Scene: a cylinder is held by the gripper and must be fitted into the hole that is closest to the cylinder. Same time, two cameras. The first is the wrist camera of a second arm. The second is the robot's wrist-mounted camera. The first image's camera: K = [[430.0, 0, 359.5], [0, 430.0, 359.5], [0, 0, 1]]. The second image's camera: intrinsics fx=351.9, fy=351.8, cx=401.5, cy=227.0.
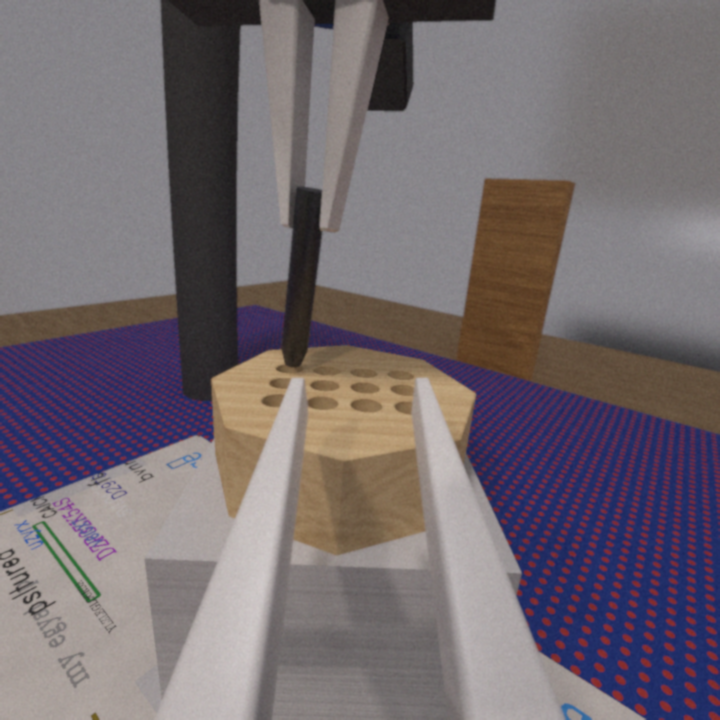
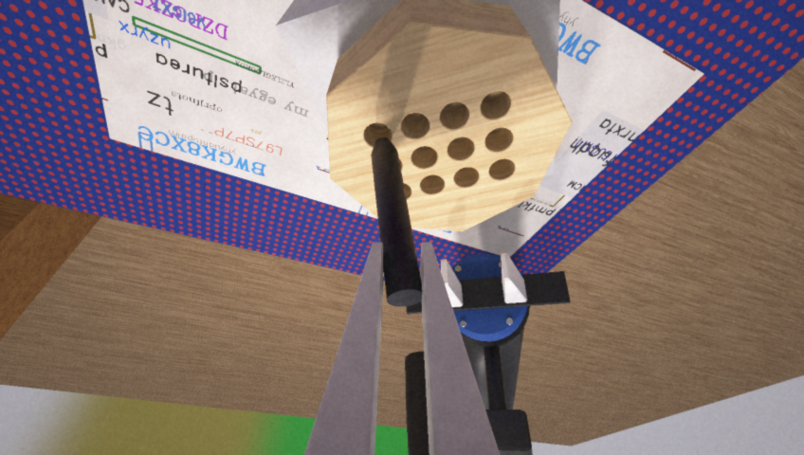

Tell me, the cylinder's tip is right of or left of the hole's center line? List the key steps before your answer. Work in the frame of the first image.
Tip at (292, 363), hole at (289, 368)
Gap along the axis ≈ 3.5 mm
Pushed straight in, it lands at (292, 370)
Its miss has a component of 3.1 px right
Scale that way ≈ 2.12 px/mm
Offset = 3.1 / 2.12 = 1.5 mm
=> right
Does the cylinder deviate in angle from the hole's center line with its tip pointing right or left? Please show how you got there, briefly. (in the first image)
Tip at (292, 363)
50 mm back along its center line: (304, 259)
If it were straight, that would be at (295, 255)
The difference has a component of 9.2 px right
At about 2.37 px/mm, that's 9.2 / 2.37 = 3.9 mm
Its back end leans asin(3.9 / 50) = 4° that way, so its tip points left
=> left
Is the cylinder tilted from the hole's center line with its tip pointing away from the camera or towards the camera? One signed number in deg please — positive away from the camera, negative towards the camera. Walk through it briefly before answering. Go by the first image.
If it were straight, the cylinder would be seen about 69° from end-on
It's seen about 61° from end-on
Its back end leans 69 - 61 = 8° towards the camera, so its tip points away from the camera
=> 8
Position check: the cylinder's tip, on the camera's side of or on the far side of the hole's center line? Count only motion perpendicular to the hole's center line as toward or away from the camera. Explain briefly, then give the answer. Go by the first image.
The first image: tip at (292, 363), hole at (289, 368)
The second image: tip at (383, 144), hole at (377, 136)
Let g be the gap along the axis, d the offset away from the first image's camera, and s the offset to the right in the first image
s ≈ 1.4 mm
In the first image it looks 2.2 mm out along the axis: 0.93 g + 0.36 d = 2.2
In the second image it looks 3.4 mm out along the axis: 0.54 g - 0.73 d - 0.42 s = 3.4
Solving: g = 3.5 mm, d = -2.9 mm
=> camera's side
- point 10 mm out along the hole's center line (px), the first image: (290, 348)
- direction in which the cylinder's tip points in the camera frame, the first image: [-0.17, 0.88, 0.45]
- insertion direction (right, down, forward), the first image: [-0.07, 0.94, 0.34]
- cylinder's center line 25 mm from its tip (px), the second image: (388, 183)
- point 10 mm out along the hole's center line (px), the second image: (376, 148)
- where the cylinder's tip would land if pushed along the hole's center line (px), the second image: (383, 140)
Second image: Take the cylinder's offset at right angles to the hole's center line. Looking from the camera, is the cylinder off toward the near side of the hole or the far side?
Far side
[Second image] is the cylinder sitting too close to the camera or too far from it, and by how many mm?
too far from the camera, 1.9 mm
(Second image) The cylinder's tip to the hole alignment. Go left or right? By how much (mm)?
2.7 mm left
